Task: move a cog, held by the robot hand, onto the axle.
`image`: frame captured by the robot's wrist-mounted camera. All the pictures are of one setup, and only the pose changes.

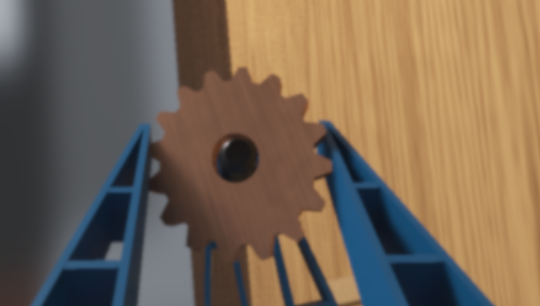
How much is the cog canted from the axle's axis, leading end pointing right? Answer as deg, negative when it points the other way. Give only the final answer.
9.3
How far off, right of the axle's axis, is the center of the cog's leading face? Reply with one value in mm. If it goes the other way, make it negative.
0
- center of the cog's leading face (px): (239, 161)
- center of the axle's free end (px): (238, 152)
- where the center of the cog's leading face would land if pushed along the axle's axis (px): (238, 167)

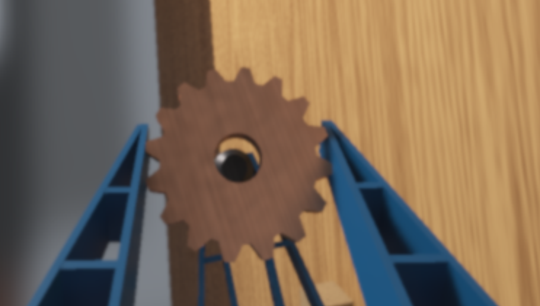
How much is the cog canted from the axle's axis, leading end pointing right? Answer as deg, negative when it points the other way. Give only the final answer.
0.0
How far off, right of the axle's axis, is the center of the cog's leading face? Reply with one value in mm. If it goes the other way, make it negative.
0
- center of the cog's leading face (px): (236, 161)
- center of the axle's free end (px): (234, 167)
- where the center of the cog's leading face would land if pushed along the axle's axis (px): (234, 167)

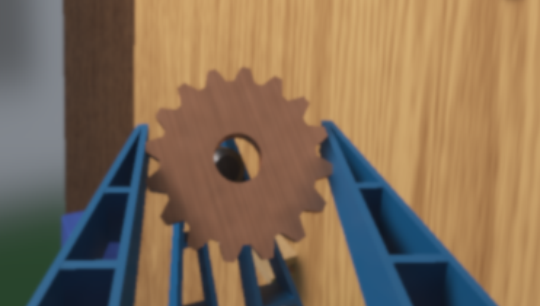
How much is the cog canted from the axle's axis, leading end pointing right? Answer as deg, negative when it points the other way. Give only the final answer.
10.7
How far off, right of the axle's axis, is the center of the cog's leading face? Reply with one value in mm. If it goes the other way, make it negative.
1
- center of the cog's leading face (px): (236, 161)
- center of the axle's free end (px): (227, 169)
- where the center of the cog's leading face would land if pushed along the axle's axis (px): (229, 159)
